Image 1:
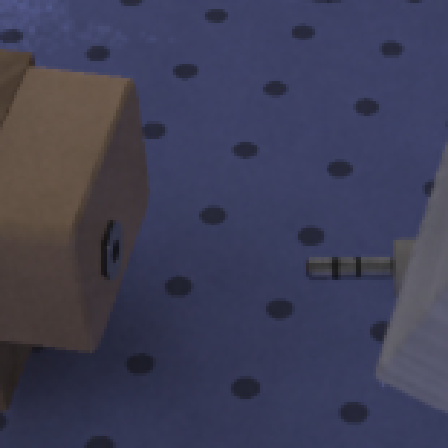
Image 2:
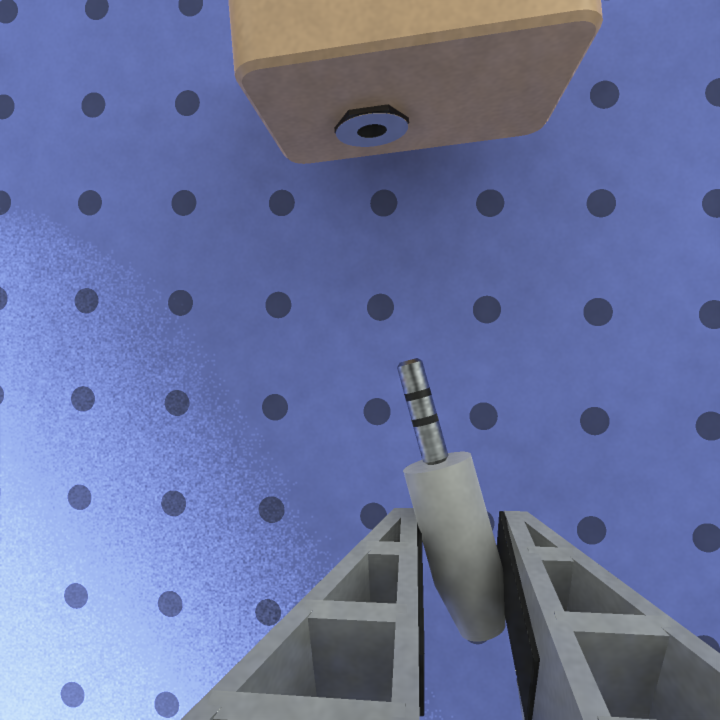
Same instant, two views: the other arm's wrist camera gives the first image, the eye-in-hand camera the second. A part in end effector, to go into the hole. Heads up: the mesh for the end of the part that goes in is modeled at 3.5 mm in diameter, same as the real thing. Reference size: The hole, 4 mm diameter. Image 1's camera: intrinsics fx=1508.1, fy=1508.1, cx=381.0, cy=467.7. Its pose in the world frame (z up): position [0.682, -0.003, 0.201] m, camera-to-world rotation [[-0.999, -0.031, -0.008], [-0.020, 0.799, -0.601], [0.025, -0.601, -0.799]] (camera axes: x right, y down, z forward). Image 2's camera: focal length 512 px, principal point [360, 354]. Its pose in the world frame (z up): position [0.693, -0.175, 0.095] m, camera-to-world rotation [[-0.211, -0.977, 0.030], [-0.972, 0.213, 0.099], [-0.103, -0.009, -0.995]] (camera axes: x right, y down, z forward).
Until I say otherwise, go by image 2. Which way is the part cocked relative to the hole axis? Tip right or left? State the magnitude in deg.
left, 10°

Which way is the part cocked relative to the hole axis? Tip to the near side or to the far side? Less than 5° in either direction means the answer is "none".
none

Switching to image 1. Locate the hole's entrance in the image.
[115, 251]

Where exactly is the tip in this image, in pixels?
[306, 268]

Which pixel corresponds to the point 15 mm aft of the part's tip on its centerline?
[400, 267]

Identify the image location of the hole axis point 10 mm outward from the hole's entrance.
[176, 258]

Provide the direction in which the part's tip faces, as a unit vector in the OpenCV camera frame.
[-1.00, 0.01, -0.04]

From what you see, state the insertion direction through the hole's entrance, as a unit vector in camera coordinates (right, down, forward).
[-0.99, -0.13, 0.07]

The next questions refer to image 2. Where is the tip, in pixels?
[408, 360]

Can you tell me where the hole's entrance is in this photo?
[371, 130]

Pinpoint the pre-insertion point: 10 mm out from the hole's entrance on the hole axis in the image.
[378, 205]

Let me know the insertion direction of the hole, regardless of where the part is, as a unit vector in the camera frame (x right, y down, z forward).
[-0.09, -1.00, 0.02]

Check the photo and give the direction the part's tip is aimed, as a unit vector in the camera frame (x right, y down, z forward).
[-0.26, -0.96, 0.04]

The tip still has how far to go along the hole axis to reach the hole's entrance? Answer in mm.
31 mm

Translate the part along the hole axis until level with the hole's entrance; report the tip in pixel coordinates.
[387, 131]

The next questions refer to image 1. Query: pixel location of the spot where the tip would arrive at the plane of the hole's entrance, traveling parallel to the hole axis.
[118, 245]

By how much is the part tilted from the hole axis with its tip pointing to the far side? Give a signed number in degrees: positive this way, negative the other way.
-7

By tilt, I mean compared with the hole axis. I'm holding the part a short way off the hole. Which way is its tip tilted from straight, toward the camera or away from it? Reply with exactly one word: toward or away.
toward
